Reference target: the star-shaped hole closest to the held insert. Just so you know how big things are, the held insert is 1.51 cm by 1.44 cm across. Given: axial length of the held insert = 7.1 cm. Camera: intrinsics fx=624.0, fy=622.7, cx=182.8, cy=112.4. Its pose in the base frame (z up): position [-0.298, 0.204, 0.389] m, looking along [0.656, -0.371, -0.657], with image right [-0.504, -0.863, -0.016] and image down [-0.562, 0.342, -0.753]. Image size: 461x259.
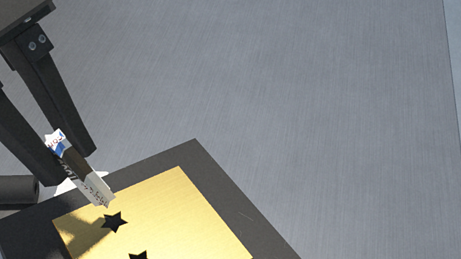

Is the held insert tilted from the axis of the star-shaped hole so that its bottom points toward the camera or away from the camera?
Away
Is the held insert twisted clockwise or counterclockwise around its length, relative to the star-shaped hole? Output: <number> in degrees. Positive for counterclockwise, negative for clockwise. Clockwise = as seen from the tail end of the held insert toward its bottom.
1
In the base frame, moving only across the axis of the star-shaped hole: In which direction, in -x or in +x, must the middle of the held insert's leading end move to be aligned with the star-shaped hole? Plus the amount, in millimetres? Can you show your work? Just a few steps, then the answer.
Move right ≈ 3.0 mm, along [-0.33, -0.95, 0.00]
Move away from the camera ≈ -3.3 mm, along [0.95, -0.33, 0.00]
x: 3.0 × -0.33 + -3.3 × 0.95 = -4.1 mm
So: -x, 4.1 mm
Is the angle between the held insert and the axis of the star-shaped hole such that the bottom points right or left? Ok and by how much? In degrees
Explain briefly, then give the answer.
Bottom at (105, 199)
50 mm back along its center line: (69, 158)
If it were straight, that would be at (97, 143)
The difference has a component of 29.8 px left
At about 1.73 px/mm, that's 29.8 / 1.73 = 17.2 mm
Its tail end leans asin(17.2 / 50) = 20° that way, so its bottom points right
So: Right, 20°
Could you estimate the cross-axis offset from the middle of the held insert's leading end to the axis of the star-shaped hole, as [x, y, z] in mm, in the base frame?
[-4.1, -1.8, 0.0]
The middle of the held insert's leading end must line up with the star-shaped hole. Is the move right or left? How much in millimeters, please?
Right, 3.0 mm
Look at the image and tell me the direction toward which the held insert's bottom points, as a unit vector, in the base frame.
[0.00, -0.36, -0.93]
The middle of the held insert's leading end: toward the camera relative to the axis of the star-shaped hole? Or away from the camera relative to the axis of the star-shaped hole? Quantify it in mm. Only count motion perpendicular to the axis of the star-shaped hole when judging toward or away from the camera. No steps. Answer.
Away, 3.3 mm
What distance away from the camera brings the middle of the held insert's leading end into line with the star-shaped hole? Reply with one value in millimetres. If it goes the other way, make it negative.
-3.3
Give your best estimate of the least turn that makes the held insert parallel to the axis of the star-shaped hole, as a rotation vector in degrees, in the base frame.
[21, 0, 0]
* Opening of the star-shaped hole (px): (113, 221)
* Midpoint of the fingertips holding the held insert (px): (71, 167)
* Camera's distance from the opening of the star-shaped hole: 42.0 cm
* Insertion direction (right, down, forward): [0.02, 0.75, 0.66]
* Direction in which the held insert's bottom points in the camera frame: [0.33, 0.58, 0.75]
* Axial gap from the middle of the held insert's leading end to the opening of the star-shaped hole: 19.0 mm
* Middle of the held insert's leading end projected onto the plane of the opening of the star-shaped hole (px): (108, 218)
